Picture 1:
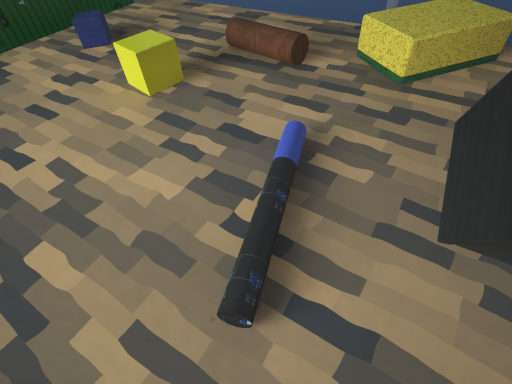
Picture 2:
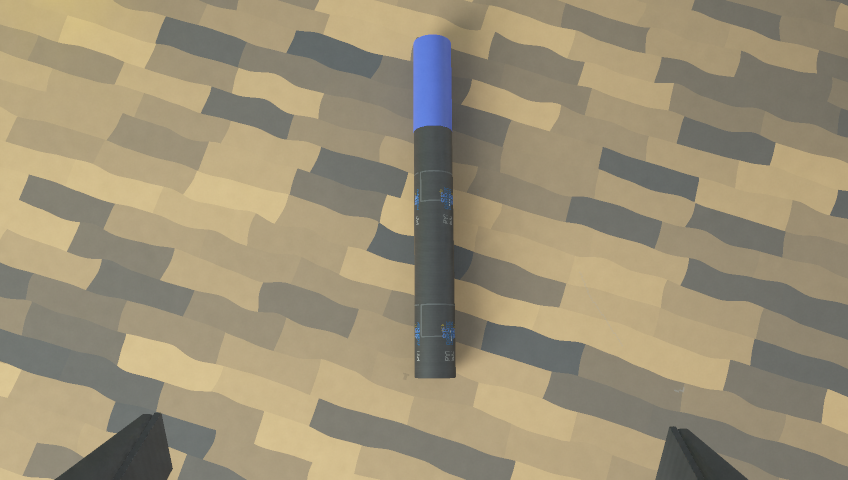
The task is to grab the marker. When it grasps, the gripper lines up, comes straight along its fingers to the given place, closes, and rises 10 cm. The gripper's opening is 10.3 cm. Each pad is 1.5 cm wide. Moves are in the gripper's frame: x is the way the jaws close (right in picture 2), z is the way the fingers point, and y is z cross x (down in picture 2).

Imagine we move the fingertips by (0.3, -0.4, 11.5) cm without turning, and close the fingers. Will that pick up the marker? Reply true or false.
false

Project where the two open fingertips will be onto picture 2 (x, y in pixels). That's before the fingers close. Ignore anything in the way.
(297, 214) and (563, 221)

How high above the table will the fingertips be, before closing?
1.9 cm
